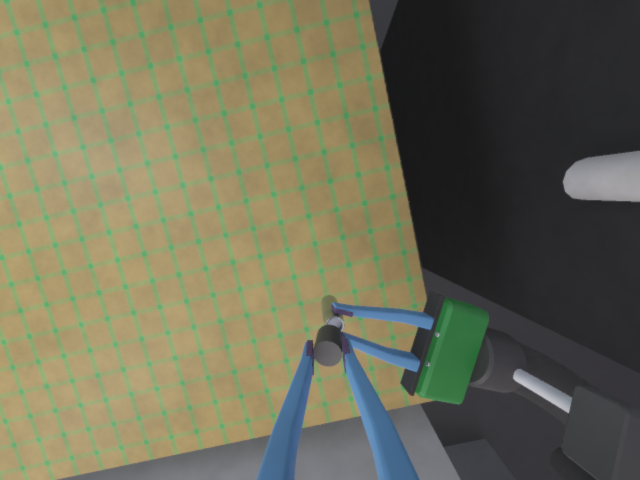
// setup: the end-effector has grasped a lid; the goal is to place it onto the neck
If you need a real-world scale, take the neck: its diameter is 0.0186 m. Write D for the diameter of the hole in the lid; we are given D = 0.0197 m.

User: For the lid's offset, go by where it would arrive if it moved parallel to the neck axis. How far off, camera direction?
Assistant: 2.7 mm too close to the camera.
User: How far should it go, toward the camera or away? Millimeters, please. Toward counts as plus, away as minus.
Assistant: -2.7 mm
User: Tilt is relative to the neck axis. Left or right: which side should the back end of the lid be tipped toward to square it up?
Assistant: Right
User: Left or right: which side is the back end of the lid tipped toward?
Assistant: Left
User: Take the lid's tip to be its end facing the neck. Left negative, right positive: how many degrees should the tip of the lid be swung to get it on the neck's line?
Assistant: -11°
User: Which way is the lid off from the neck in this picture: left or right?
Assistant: left
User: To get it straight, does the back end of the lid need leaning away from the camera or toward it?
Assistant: Toward the camera
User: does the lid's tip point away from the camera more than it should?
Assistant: no
